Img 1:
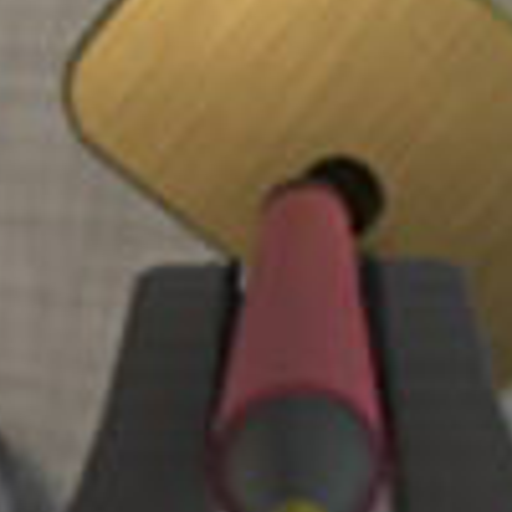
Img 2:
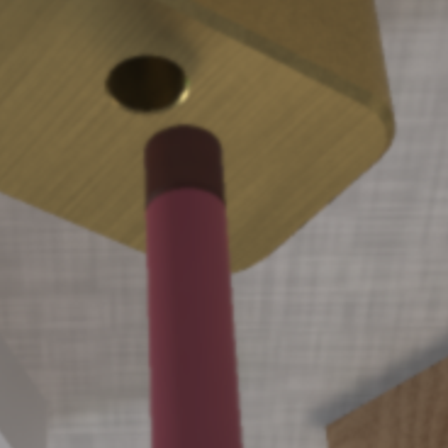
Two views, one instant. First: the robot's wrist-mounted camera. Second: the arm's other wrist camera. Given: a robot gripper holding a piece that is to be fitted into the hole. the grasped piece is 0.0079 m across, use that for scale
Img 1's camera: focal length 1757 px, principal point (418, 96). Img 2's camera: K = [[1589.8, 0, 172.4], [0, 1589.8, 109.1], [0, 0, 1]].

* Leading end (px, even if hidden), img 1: (303, 218)
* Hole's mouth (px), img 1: (339, 200)
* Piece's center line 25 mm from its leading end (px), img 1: (302, 263)
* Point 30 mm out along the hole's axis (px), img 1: (348, 254)
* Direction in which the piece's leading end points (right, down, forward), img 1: [-0.06, -0.07, 1.00]
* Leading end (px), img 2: (182, 144)
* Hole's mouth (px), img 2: (147, 85)
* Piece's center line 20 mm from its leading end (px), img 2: (190, 305)
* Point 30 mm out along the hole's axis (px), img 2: (151, 316)
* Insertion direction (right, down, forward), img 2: [-0.02, -0.72, 0.70]
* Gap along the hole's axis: 9.0 mm
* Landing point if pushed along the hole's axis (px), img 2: (180, 80)
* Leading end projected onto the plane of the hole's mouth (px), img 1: (303, 204)

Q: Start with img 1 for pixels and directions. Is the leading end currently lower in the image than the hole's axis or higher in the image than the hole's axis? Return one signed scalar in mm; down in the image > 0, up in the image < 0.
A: 0.3

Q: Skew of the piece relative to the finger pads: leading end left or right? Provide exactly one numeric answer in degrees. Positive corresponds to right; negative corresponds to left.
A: 0

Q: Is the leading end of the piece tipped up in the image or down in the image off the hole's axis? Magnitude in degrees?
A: 1 degree down

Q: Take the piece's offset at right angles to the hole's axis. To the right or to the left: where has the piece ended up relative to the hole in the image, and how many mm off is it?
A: To the left, 3.5 mm

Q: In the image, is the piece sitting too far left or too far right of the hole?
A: Left

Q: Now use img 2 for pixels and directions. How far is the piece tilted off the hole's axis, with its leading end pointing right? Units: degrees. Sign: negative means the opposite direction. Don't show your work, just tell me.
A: 0

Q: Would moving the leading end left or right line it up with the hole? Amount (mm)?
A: 3.5 mm left

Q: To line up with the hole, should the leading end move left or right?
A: Left
